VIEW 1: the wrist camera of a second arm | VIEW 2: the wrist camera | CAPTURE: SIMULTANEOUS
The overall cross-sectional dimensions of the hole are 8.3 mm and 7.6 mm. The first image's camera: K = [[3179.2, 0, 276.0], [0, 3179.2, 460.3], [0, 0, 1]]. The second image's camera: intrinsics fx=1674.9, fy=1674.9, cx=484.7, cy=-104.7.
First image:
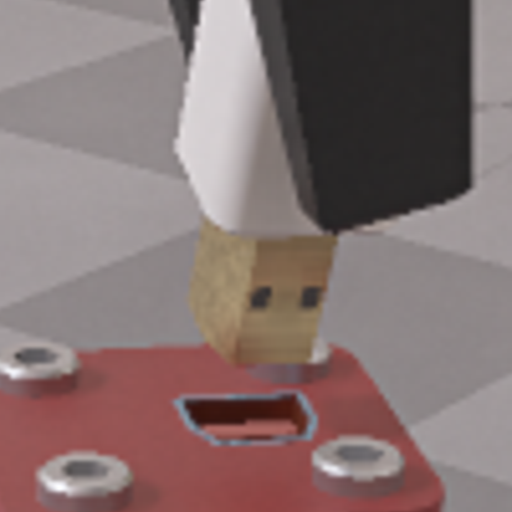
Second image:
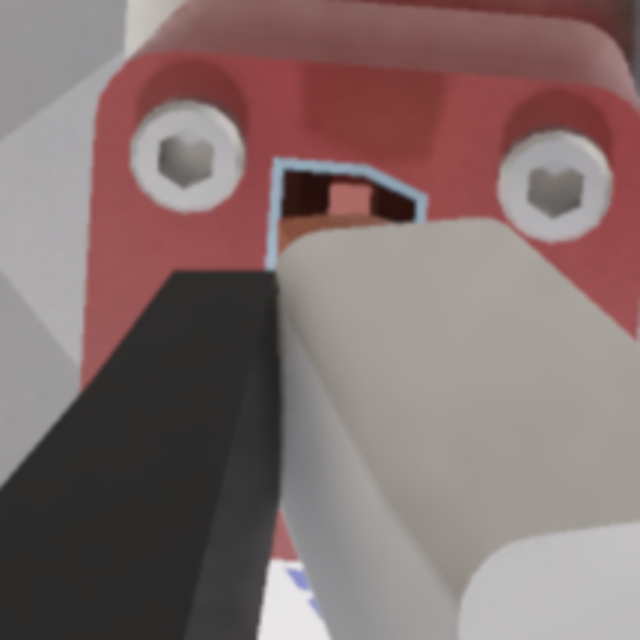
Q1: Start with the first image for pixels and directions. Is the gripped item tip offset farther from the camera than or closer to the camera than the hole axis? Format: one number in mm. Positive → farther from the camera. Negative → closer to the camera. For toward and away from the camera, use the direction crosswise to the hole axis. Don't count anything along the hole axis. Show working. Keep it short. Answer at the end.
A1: The first image: tip at (255, 334), hole at (250, 419)
The second image: tip at (347, 288), hole at (345, 245)
Let g be the gap along the axis, d the offset away from the first image's camera, and s the offset to the right in the first image
s ≈ 0.2 mm
In the first image it looks 5.8 mm out along the axis: 0.92 g + 0.38 d = 5.8
In the second image it looks 0.7 mm across the axis (right is positive): -1.0 d + 0.06 s = 0.7
Solving: g = 6.6 mm, d = -0.7 mm
So: -0.7

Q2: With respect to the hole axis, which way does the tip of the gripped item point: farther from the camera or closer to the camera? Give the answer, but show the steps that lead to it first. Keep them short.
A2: If it were straight, the gripped item would be seen about 69° from end-on
It's seen about 55° from end-on
Its rear end leans 69 - 55 = 14° closer to the camera, so its tip points farther from the camera
So: farther

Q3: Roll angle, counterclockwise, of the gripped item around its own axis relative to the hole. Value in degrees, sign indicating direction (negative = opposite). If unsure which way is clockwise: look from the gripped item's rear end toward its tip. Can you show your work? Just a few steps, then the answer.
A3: Across its tip, its midline runs from (199, 335) to (311, 332)
Matched to the hole, that would run from (198, 332) to (312, 335)
So it's rolled about 5° counterclockwise
So: 5

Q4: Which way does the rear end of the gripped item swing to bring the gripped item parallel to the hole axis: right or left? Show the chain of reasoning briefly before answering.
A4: Tip at (255, 334)
10 mm back along its center line: (281, 213)
If it were straight, that would be at (260, 194)
The difference has a component of 20.9 px right
At about 15.02 px/mm, that's 20.9 / 15.02 = 1.4 mm
Its rear end leans asin(1.4 / 10) = 8° that way, so its tip points left
So: left
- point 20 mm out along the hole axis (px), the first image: (260, 142)
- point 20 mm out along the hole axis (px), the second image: (305, 397)
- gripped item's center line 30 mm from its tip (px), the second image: (516, 542)
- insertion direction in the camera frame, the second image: [0.00, -0.13, 0.99]
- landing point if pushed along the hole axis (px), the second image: (357, 245)
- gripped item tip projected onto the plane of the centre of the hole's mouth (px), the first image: (252, 422)
